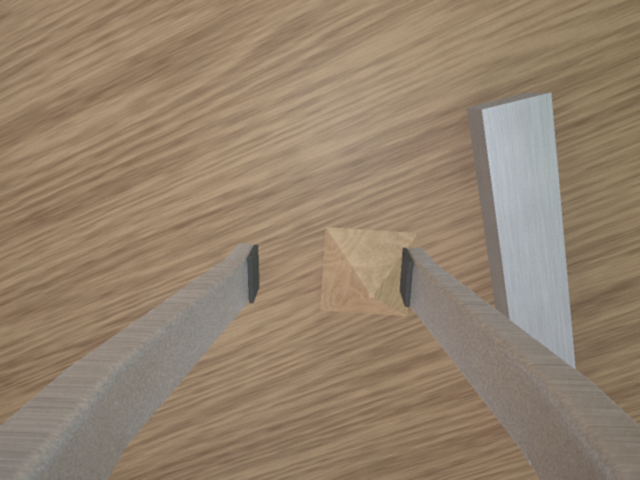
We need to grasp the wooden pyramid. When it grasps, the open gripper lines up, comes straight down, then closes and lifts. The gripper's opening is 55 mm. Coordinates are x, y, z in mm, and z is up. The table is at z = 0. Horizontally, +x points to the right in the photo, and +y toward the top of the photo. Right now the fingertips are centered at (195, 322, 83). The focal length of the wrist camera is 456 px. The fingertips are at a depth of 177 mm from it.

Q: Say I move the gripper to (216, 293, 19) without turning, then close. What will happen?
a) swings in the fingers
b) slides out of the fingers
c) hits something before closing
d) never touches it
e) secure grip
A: b

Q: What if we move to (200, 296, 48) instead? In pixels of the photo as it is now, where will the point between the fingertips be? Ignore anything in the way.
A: (341, 290)

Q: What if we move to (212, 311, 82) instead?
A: (371, 292)

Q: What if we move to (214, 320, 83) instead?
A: (379, 271)

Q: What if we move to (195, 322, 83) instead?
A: (329, 267)

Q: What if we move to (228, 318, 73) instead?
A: (410, 268)

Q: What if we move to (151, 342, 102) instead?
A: (199, 232)

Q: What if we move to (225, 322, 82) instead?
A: (405, 267)
